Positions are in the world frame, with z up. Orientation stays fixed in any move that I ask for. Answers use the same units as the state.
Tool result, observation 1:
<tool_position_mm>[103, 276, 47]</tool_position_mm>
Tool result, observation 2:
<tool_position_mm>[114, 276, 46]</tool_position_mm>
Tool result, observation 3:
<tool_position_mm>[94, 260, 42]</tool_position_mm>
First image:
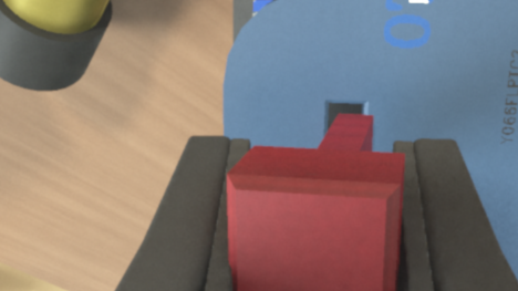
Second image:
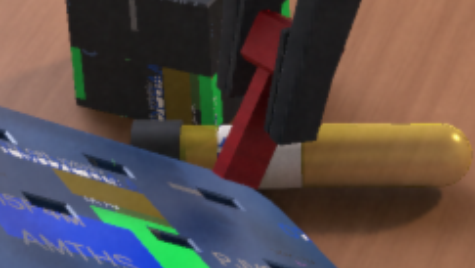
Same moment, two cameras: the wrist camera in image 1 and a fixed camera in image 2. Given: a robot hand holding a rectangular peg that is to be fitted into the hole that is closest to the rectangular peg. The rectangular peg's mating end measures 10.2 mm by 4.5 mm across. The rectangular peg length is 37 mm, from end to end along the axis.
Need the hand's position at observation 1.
[103, 276, 47]
